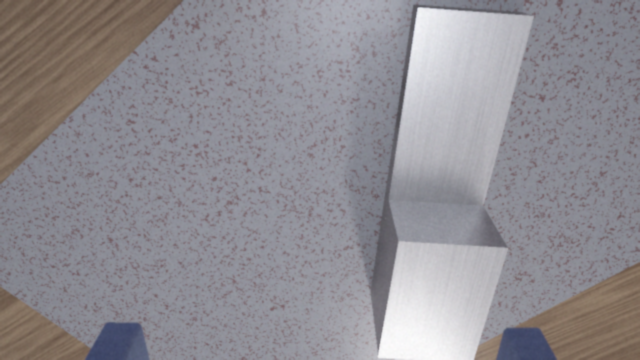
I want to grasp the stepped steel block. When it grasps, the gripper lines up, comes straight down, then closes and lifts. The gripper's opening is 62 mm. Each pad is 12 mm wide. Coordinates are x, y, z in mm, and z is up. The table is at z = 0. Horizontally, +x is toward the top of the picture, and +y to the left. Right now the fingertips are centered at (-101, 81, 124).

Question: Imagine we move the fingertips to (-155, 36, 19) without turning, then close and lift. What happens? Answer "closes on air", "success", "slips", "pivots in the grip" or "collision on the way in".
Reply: success

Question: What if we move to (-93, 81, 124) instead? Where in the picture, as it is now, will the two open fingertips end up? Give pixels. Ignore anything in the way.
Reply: (140, 318) and (502, 323)

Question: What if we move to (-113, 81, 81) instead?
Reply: (210, 258) and (436, 261)

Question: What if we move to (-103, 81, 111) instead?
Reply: (172, 308) and (473, 312)

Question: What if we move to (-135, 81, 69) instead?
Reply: (226, 290) and (420, 293)
